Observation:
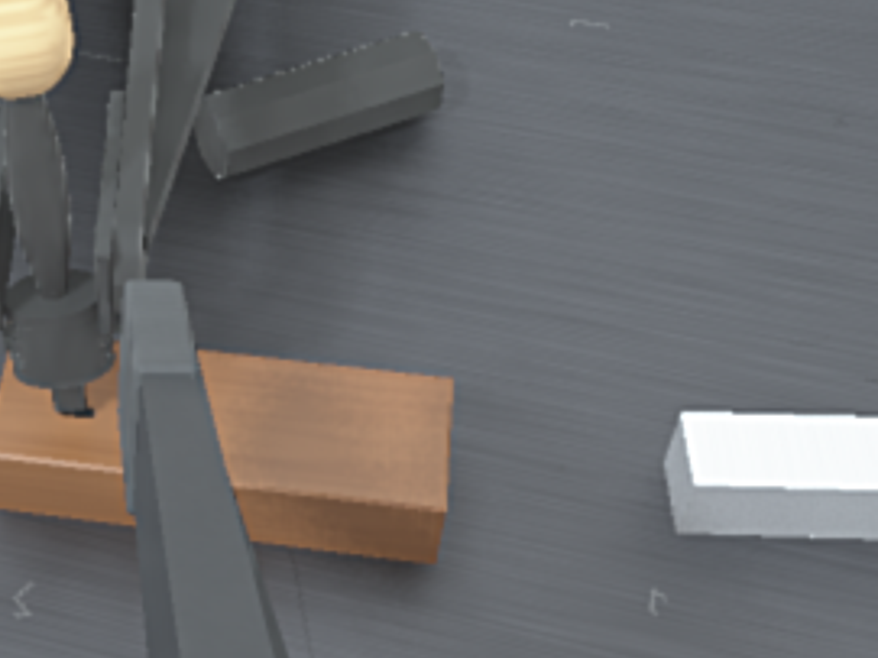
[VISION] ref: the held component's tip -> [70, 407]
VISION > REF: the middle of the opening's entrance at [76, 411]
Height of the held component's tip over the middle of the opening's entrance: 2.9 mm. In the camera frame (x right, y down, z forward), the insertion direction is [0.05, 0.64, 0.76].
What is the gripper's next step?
Tilt the held component's back end 2° to the right, pivoting on its leading end. Roll it 17° clockwise, as seen from its back end. Shift the held component 1 mm to the right and 1 mm further from the camera. Then push it straight in.
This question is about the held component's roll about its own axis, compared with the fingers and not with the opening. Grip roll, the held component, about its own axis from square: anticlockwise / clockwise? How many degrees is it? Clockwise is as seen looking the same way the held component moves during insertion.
Unclear from this view: probably between 8° anticlockwise and 37° anticlockwise. A closer look or another angle would help.
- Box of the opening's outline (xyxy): [57, 404, 95, 418]
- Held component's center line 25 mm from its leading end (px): [51, 279]
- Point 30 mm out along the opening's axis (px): [64, 258]
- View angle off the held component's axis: 37°
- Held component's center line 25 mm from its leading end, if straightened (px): [60, 279]
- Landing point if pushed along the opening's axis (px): [71, 420]
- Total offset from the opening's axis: 2 mm
